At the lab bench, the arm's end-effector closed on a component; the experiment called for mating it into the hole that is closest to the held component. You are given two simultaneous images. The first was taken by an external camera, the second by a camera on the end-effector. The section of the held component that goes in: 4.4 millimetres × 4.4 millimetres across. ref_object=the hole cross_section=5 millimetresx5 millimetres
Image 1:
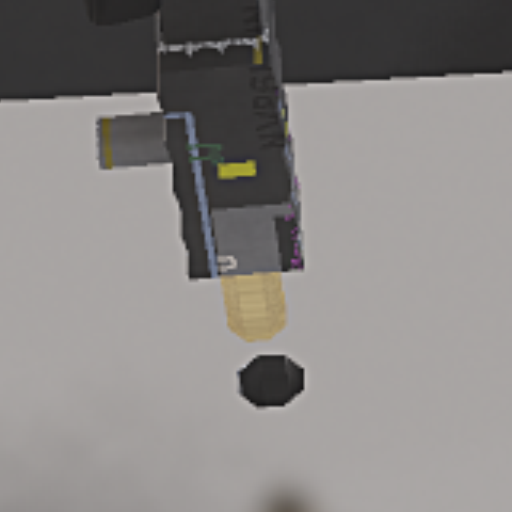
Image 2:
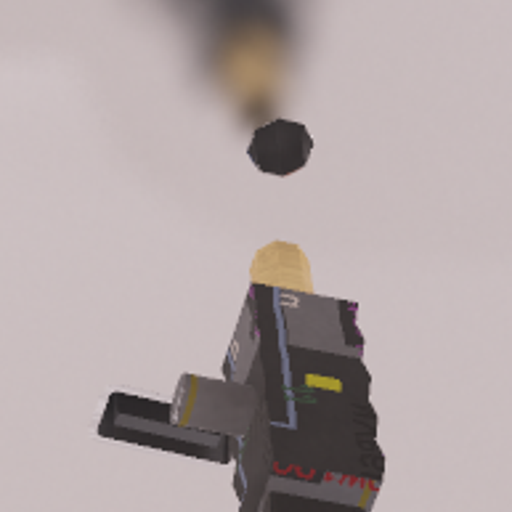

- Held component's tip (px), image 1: (257, 319)
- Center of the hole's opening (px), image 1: (270, 380)
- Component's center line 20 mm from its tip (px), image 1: (230, 141)
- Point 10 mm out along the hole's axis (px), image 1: (258, 297)
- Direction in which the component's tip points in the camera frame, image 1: [0.12, 0.71, 0.70]
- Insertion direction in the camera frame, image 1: [0.12, 0.71, 0.70]
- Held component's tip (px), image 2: (279, 263)
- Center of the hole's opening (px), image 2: (280, 148)
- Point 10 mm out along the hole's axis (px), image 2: (290, 212)
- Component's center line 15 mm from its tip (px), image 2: (293, 373)
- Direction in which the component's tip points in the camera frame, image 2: [0.03, -0.66, 0.75]
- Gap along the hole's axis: 11.9 mm
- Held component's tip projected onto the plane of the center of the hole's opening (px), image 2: (268, 185)
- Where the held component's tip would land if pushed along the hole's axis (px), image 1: (272, 417)
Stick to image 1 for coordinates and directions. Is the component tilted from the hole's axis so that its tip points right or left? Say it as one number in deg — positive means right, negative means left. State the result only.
0
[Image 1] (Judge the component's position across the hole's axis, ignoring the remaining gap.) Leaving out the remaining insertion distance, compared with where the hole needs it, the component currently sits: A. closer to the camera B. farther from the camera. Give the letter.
A
